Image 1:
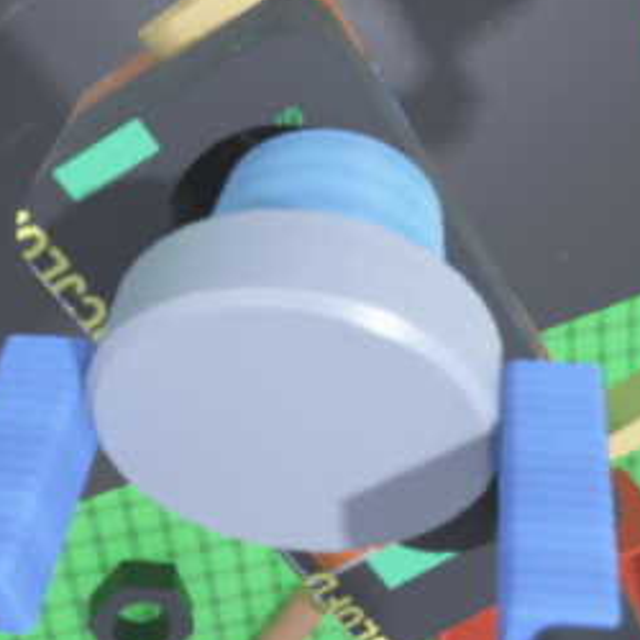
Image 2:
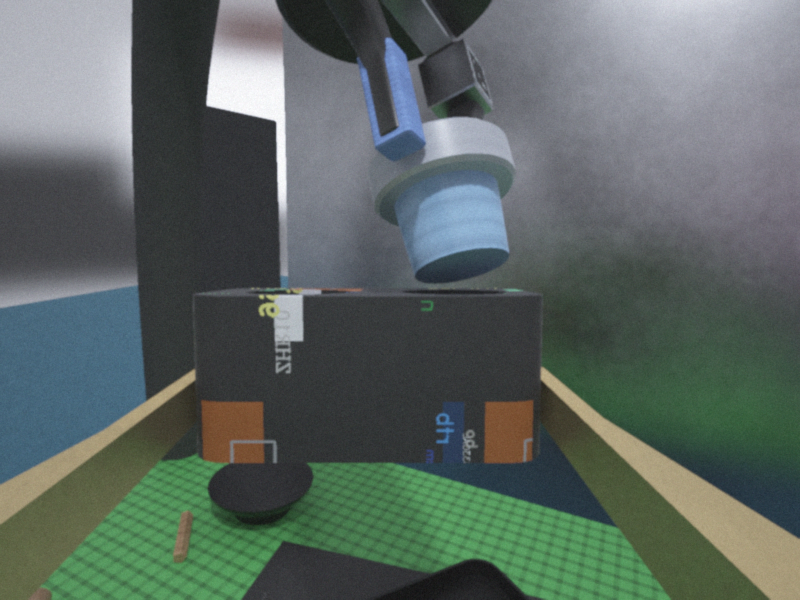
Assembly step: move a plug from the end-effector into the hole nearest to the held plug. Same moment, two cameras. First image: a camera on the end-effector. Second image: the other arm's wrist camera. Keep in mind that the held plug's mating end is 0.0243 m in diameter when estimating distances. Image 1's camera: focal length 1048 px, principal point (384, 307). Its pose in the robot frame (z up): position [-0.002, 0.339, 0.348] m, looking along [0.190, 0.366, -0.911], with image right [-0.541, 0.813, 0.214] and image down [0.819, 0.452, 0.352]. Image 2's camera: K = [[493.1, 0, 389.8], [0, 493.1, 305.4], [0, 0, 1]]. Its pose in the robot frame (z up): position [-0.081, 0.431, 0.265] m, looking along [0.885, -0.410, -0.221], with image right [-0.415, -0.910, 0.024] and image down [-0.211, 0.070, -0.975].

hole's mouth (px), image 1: (283, 237)
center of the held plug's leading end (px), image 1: (332, 219)
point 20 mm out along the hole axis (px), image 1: (287, 324)
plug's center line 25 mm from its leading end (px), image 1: (295, 417)
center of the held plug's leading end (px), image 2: (461, 267)
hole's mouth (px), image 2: (453, 291)
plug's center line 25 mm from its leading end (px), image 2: (438, 170)
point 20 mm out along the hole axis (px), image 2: (454, 208)
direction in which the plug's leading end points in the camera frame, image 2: [0.18, 0.95, -0.25]
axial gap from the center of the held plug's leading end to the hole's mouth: 5.9 mm
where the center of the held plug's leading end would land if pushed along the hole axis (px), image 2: (461, 293)
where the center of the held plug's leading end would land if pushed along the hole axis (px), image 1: (329, 198)
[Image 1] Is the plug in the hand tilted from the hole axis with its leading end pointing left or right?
right
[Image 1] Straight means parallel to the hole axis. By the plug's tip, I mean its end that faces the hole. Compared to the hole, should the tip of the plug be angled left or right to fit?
Left.
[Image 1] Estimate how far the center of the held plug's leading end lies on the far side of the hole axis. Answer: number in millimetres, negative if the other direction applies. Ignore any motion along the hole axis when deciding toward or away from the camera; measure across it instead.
-3.9
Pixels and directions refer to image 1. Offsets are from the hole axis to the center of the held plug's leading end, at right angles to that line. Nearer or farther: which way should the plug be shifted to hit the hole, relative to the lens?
Farther
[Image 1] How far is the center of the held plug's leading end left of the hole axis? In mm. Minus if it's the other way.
-5.2
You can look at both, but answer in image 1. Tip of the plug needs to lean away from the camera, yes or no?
Yes
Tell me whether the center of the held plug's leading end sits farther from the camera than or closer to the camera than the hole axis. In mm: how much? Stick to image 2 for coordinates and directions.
closer, 6.2 mm
